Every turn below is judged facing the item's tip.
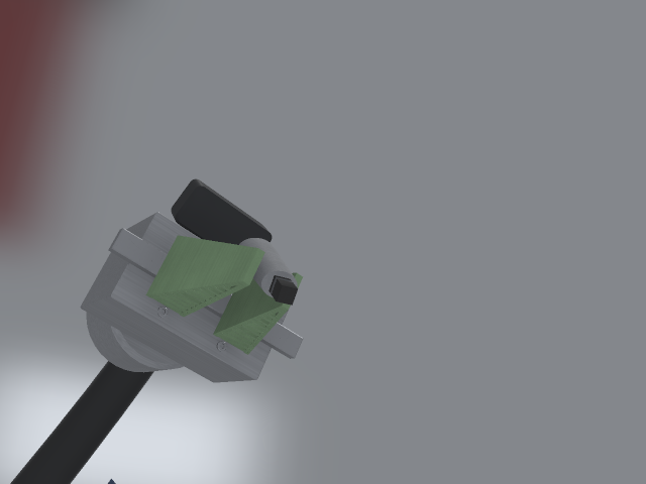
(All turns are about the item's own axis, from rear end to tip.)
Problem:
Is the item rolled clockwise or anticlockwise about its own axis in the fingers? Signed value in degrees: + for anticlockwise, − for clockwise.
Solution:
17.5
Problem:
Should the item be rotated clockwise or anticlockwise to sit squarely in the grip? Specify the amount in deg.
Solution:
Clockwise, 17.5°
